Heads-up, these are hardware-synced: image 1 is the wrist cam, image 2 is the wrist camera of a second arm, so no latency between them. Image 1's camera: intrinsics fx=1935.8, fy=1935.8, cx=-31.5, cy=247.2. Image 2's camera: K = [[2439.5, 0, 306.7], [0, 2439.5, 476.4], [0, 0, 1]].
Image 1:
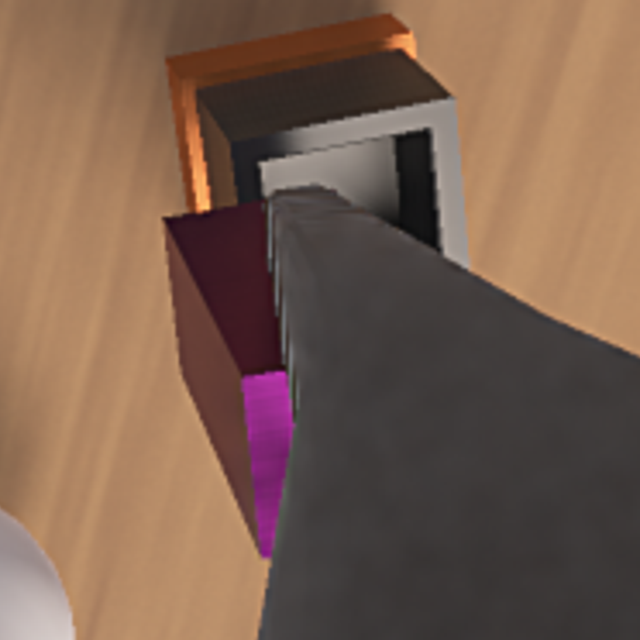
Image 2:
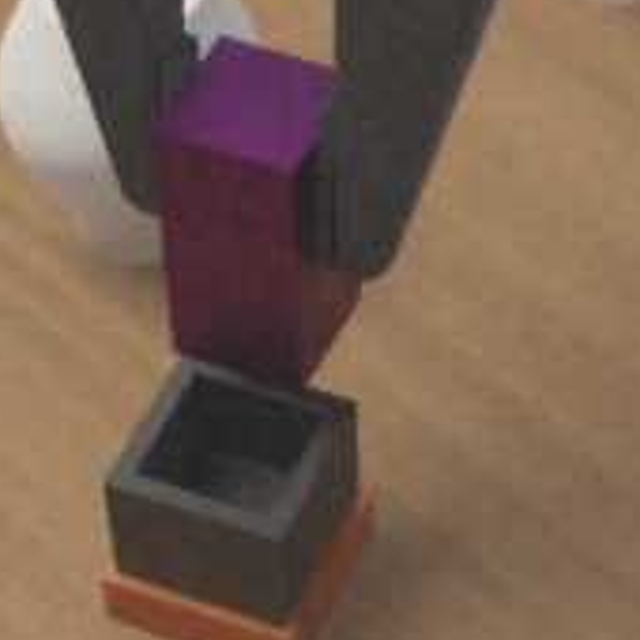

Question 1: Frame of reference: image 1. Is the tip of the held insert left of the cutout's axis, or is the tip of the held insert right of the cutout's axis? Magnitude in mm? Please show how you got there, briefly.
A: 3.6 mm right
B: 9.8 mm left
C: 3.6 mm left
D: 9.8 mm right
Tip at (256, 282), cutout at (353, 225)
Gap along the axis ≈ 6.7 mm
Pushed straight in, it lands at (238, 251)
Its miss has a component of 114.1 px left
Scale that way ≈ 11.62 px/mm
Offset = 114.1 / 11.62 = 9.8 mm
Final answer: B
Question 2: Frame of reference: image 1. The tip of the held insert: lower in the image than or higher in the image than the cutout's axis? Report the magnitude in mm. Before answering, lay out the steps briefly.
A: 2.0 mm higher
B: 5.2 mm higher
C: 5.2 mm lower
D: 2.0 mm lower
Tip at (256, 282), cutout at (353, 225)
Gap along the axis ≈ 6.7 mm
Pushed straight in, it lands at (238, 251)
Its miss has a component of 22.5 px down in the image
Scale that way ≈ 11.01 px/mm
Offset = 22.5 / 11.01 = 2.0 mm
Final answer: D
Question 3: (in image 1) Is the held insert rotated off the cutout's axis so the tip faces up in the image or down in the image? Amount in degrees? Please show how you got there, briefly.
Tip at (256, 282)
10 mm back along its center line: (285, 332)
If it were straight, that would be at (285, 332)
The difference has a component of 0.2 px up in the image
At about 11.92 px/mm, that's 0.2 / 11.92 = 0.0 mm
Its tail end leans asin(0.0 / 10) = 0° that way
Final answer: 0 deg
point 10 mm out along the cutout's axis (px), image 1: (388, 270)
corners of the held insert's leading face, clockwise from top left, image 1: (162, 217), (334, 188), (347, 344), (180, 373)
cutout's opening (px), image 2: (231, 441)
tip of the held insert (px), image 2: (267, 325)
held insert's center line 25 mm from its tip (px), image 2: (257, 139)
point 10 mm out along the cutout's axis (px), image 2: (226, 374)
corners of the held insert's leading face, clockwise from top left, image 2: (235, 259), (360, 299), (301, 395), (172, 352)
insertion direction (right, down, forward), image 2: [0.03, 0.63, 0.78]
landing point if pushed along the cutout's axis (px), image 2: (270, 370)
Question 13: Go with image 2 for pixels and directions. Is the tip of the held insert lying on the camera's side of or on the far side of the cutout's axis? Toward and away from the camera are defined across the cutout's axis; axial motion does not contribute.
far side
